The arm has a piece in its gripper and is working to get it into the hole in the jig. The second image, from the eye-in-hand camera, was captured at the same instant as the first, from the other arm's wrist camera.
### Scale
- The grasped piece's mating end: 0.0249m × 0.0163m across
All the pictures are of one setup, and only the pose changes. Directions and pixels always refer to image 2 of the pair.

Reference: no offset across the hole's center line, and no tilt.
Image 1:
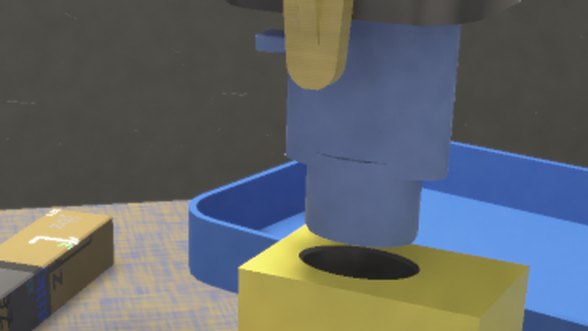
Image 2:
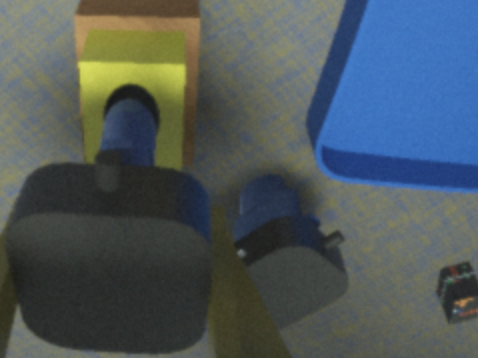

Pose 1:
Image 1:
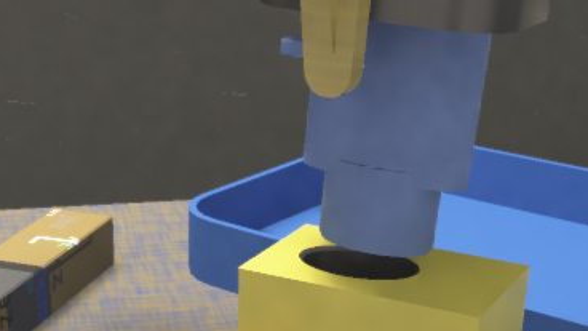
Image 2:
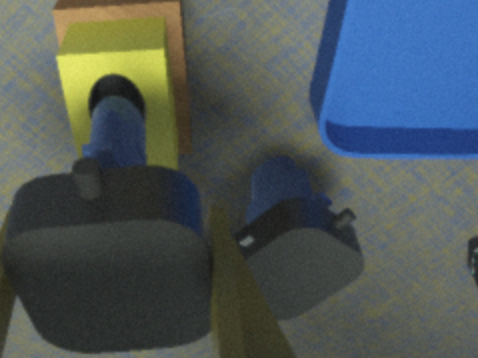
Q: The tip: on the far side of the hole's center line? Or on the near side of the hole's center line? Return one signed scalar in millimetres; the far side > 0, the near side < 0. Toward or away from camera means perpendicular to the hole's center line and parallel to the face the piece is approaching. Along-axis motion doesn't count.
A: 3.0
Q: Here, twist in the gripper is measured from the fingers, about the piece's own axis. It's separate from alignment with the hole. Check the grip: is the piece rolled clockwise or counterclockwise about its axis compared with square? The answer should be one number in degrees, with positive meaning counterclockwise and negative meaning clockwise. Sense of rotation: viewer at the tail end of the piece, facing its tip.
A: 8.6
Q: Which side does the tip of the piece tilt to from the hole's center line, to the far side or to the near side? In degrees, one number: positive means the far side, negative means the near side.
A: -1.2
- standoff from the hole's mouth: 4.8 mm

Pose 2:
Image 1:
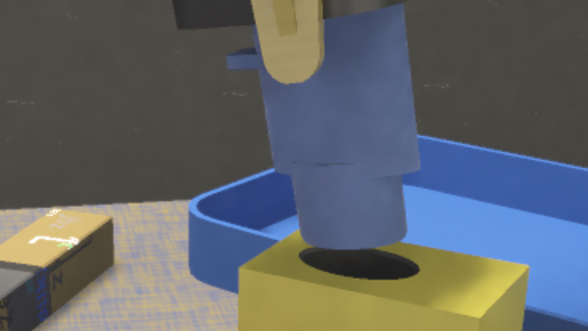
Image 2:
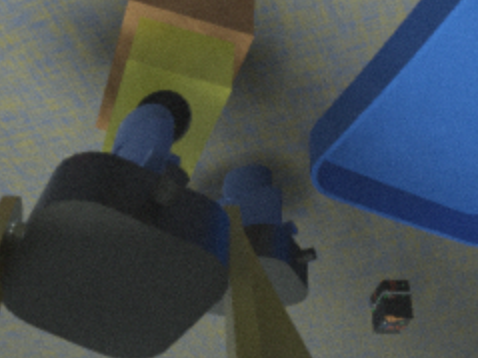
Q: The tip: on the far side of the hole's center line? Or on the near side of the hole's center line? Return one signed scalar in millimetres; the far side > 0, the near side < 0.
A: 0.0
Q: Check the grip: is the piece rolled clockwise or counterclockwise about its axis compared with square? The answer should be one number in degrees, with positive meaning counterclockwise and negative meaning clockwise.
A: -26.5
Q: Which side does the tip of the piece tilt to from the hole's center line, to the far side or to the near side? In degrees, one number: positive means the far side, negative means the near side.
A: 10.7
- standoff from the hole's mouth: 7.0 mm

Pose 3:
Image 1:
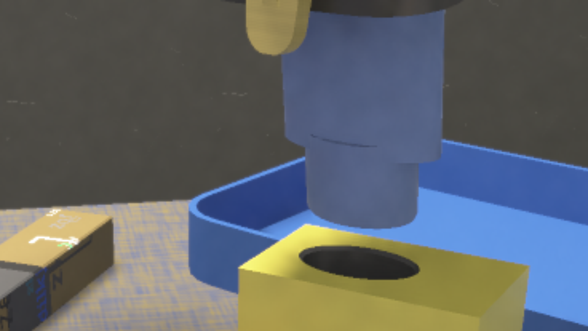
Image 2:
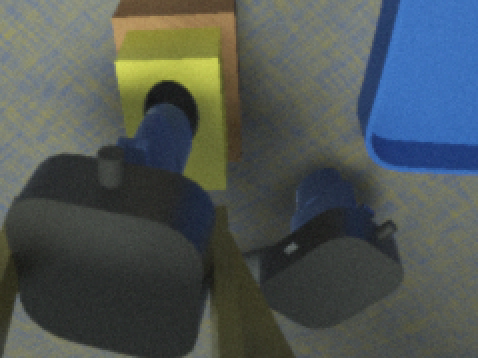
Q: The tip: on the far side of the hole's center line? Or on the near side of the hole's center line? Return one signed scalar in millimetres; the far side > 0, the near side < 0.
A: 0.1
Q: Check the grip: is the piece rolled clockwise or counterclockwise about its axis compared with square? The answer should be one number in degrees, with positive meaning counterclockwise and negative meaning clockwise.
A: -0.1
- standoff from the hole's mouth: 11.2 mm

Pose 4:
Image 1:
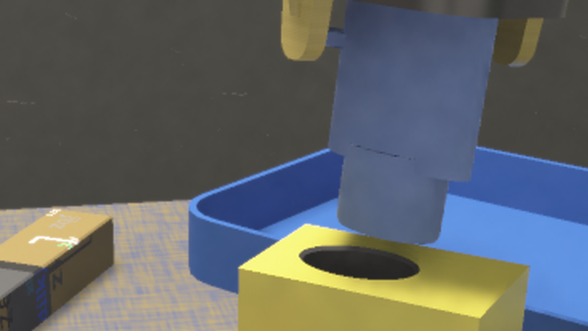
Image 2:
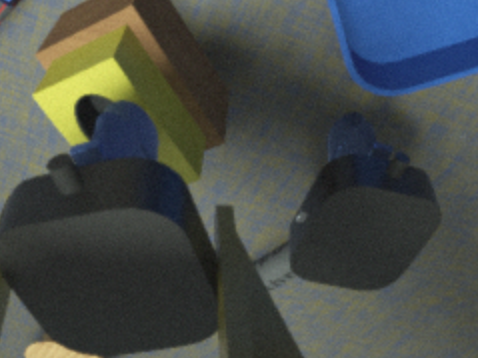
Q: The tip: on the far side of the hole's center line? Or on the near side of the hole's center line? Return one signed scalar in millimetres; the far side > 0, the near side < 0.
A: -5.4
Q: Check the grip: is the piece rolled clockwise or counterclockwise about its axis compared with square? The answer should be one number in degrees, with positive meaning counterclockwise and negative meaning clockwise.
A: 19.1
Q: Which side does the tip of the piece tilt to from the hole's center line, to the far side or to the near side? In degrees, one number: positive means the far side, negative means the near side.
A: 3.5
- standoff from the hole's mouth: 4.8 mm

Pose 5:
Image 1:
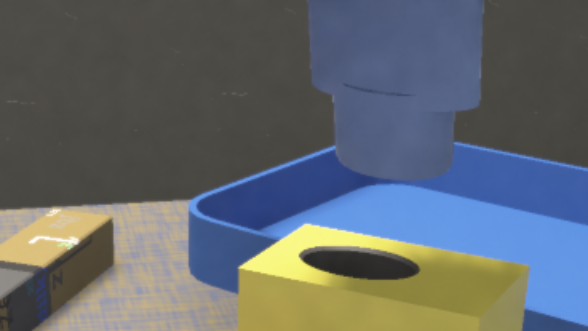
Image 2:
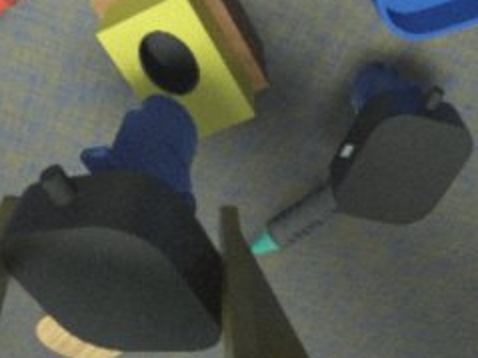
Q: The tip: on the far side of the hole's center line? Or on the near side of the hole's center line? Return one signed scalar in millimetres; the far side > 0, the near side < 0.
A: 6.8
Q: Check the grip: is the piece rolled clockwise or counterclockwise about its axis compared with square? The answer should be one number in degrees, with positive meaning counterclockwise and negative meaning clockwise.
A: 26.3
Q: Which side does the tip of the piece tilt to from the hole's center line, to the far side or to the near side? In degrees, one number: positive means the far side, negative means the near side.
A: -5.8
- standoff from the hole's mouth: 23.5 mm
